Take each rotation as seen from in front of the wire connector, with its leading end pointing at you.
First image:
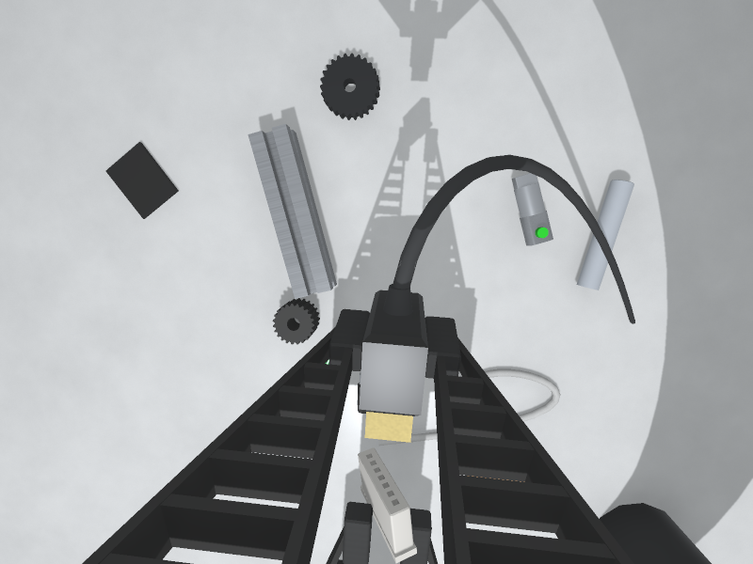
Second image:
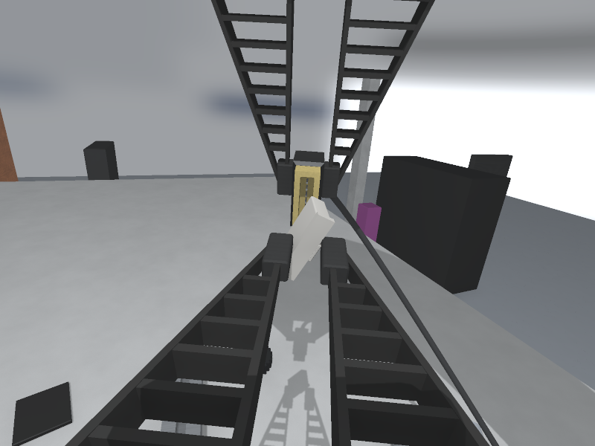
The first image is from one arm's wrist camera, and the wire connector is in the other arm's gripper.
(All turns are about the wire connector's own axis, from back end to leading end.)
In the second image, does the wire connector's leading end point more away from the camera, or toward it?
Away

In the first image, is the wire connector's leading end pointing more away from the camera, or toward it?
Toward

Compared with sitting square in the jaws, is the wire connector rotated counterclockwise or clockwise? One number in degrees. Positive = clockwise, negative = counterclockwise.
-27
